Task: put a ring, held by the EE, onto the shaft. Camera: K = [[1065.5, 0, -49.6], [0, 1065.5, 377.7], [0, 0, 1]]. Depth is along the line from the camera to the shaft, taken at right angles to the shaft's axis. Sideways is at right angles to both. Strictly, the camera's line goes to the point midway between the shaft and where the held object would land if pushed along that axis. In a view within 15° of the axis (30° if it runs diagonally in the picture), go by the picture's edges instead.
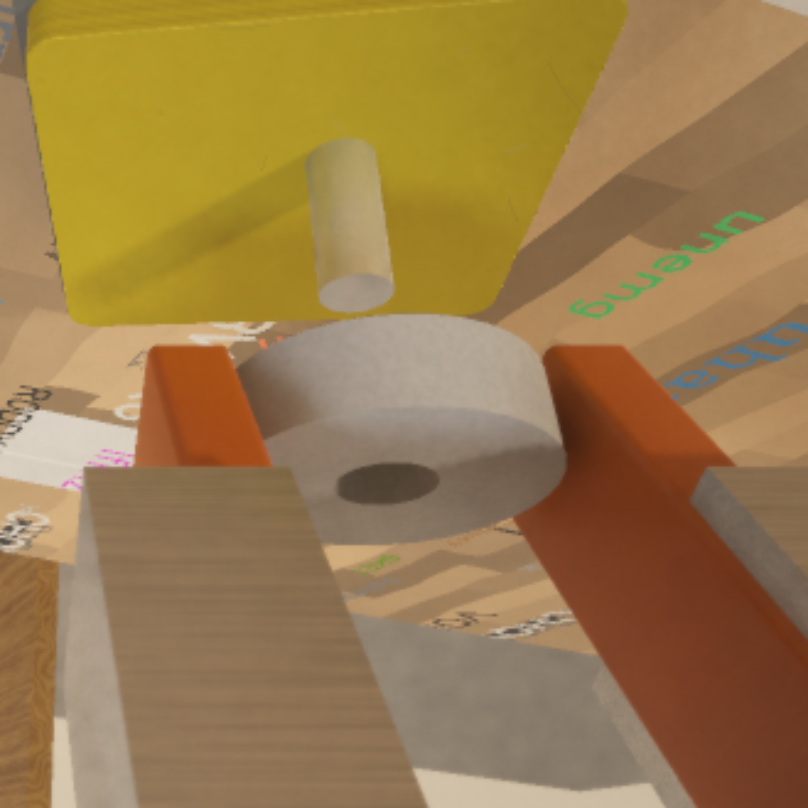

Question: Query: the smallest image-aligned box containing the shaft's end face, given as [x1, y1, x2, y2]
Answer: [318, 273, 394, 312]

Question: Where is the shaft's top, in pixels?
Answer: [356, 293]

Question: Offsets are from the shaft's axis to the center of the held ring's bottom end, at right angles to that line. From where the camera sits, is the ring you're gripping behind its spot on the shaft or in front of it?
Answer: In front

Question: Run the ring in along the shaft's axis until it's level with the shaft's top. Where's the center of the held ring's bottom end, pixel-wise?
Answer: [359, 282]

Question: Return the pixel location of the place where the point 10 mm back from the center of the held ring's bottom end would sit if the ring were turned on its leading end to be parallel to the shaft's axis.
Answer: [381, 471]

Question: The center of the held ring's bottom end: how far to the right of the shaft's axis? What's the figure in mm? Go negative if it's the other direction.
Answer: 0.5

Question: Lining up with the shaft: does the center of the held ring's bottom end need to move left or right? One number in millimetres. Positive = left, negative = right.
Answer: 0.5

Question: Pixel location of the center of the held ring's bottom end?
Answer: [373, 398]

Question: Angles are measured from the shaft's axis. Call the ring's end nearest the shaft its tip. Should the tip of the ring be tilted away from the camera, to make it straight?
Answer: No

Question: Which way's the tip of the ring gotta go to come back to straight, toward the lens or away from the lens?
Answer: Toward

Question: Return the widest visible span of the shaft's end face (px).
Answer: 76

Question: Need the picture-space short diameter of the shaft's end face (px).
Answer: 38

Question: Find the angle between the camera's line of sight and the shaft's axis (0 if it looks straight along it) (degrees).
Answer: 58
